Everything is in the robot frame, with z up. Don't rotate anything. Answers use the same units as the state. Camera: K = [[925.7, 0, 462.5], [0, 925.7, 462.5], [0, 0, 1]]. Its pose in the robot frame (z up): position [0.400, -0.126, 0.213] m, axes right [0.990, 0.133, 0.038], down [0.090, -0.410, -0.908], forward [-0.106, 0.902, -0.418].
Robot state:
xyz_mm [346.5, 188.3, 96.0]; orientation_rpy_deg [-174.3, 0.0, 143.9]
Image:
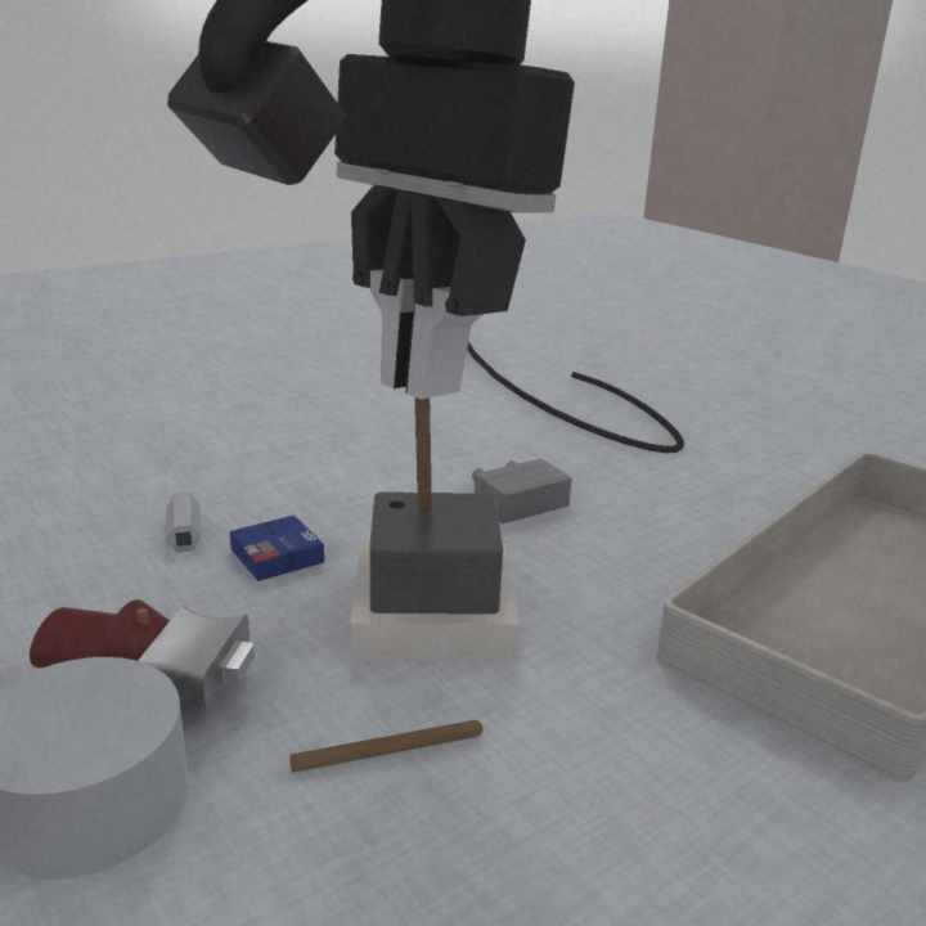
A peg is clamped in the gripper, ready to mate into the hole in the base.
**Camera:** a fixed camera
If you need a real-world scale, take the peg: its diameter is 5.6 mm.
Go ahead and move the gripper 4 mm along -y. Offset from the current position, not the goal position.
[0.0, -4.0, 0.0]

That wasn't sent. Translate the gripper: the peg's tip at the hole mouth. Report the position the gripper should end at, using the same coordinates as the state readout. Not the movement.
[334.7, 192.6, 95.8]
